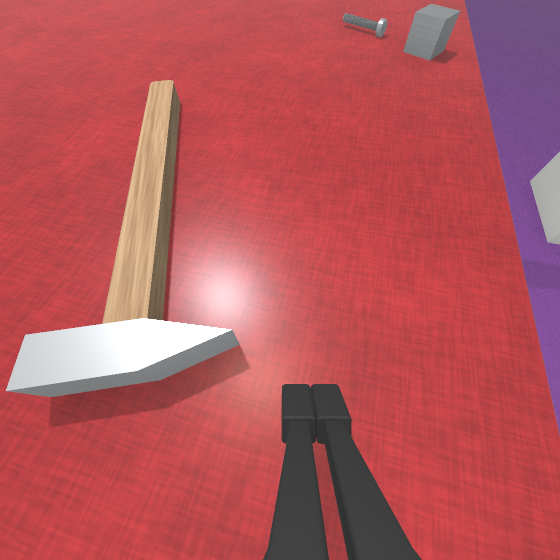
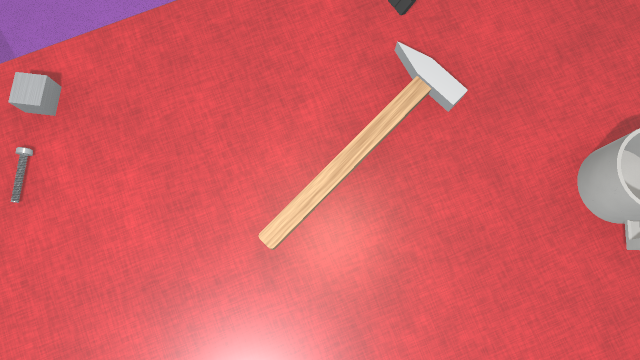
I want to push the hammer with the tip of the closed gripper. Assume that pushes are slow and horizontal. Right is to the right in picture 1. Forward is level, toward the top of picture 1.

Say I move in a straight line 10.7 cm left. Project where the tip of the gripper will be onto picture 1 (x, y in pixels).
(36, 395)

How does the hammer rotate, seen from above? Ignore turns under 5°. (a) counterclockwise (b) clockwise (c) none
c

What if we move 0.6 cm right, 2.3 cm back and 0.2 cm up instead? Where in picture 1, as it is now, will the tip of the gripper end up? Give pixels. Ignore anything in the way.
(331, 467)

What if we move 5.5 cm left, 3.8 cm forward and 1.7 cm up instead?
(172, 288)

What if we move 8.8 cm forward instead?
(301, 221)

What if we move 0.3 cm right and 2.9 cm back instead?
(323, 489)
